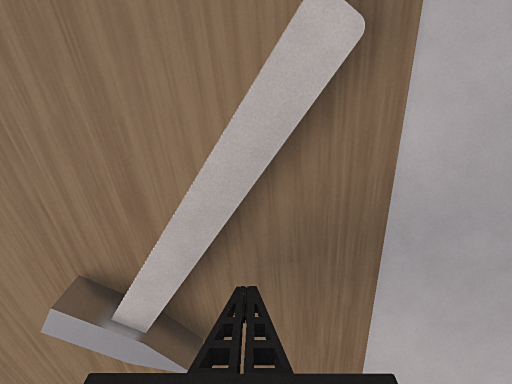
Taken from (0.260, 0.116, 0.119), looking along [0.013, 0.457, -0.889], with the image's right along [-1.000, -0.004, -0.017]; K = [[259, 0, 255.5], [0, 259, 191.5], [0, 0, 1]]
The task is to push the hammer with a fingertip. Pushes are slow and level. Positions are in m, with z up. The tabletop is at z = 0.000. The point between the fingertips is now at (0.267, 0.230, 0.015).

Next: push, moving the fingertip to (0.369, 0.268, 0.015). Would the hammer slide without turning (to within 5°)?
No.
